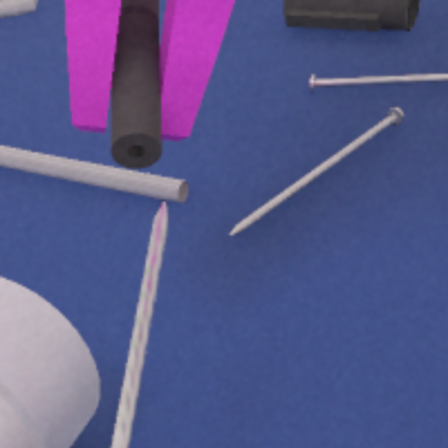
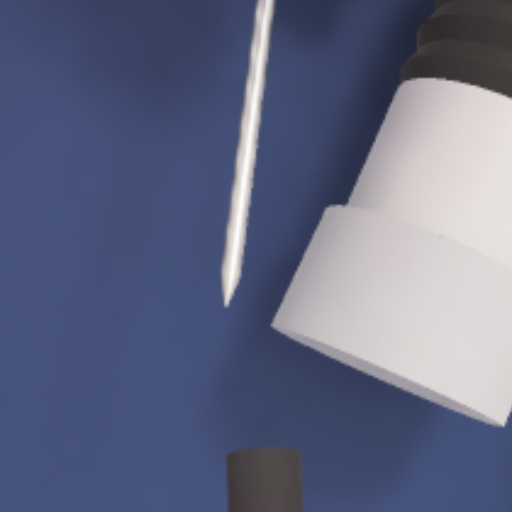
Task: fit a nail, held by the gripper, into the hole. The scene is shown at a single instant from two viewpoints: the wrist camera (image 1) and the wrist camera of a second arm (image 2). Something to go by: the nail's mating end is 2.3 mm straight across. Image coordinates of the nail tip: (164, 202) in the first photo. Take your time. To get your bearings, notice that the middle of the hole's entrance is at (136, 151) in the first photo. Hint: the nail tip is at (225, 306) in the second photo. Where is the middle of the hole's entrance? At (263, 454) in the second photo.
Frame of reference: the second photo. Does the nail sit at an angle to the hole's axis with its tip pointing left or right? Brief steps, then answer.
Tip at (225, 306)
30 mm back along its center line: (257, 64)
If it were straight, that would be at (215, 59)
The difference has a component of 41.8 px right
At about 8.64 px/mm, that's 41.8 / 8.64 = 4.8 mm
Its back end leans asin(4.8 / 30) = 9° that way, so its tip points left
So: Left
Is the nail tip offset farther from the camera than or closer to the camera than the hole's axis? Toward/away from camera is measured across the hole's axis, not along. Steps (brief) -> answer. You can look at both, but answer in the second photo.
The second photo: tip at (225, 306), hole at (263, 454)
The first photo: tip at (164, 202), hole at (136, 151)
Let g be the gap along the axis, d the offset away from the second photo's camera, and s the offset to the right in the second photo
s ≈ -3.3 mm
In the second photo it looks 16.3 mm out along the axis: 0.98 g - 0.19 d = 16.3
In the first photo it looks 7.3 mm out along the axis: 0.75 g + 0.66 d - 0.08 s = 7.3
Solving: g = 15.3 mm, d = -6.8 mm
So: Closer
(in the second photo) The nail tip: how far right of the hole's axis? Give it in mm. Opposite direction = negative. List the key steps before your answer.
Tip at (225, 306), hole at (263, 454)
Gap along the axis ≈ 15.3 mm
Pushed straight in, it lands at (232, 444)
Its miss has a component of 30.7 px left
Scale that way ≈ 9.23 px/mm
Offset = 30.7 / 9.23 = 3.3 mm
So: -3.3
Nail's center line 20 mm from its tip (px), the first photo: (144, 316)
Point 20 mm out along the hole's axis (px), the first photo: (137, 253)
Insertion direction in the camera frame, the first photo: [0.00, -0.90, 0.43]
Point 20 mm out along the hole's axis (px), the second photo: (254, 285)
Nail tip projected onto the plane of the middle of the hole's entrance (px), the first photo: (162, 123)
